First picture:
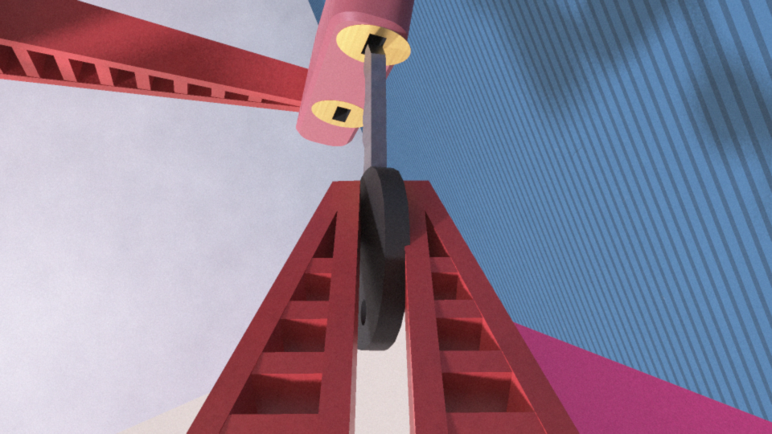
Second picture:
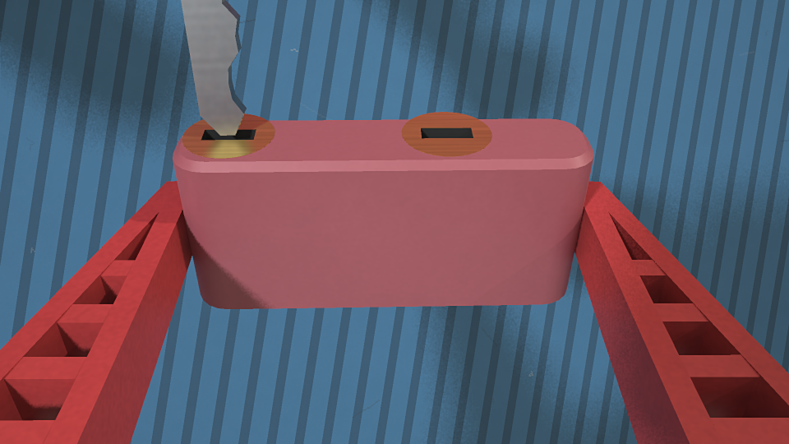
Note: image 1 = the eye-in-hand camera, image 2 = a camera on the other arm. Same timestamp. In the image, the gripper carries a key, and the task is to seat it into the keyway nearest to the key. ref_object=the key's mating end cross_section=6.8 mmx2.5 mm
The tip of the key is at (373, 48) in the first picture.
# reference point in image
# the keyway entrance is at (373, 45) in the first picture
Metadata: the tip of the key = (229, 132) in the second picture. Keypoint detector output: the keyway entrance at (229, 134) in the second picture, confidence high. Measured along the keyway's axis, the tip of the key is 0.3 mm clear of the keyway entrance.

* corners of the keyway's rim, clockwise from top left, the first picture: (369, 33), (386, 37), (377, 57), (360, 53)
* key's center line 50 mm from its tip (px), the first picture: (374, 346)
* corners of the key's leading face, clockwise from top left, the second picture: (223, 129), (238, 129), (235, 135), (220, 135)
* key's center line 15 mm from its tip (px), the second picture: (213, 23)
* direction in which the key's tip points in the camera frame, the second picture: [0.03, 0.89, 0.45]
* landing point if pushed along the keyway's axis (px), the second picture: (229, 134)
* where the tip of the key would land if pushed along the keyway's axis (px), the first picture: (374, 46)
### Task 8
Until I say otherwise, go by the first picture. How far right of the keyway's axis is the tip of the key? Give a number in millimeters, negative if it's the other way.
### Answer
0.1
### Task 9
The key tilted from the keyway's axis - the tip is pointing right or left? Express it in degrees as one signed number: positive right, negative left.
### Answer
-10
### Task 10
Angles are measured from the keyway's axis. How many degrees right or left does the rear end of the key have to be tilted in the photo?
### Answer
10° left.
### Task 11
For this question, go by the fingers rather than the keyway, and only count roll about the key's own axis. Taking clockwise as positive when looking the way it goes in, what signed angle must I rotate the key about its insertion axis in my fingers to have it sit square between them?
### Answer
-14°
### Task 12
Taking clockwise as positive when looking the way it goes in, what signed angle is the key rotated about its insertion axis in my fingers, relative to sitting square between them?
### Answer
14°
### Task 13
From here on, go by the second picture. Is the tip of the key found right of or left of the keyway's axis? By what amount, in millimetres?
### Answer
right, 0.1 mm
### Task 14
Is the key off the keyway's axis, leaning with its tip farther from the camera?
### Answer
no
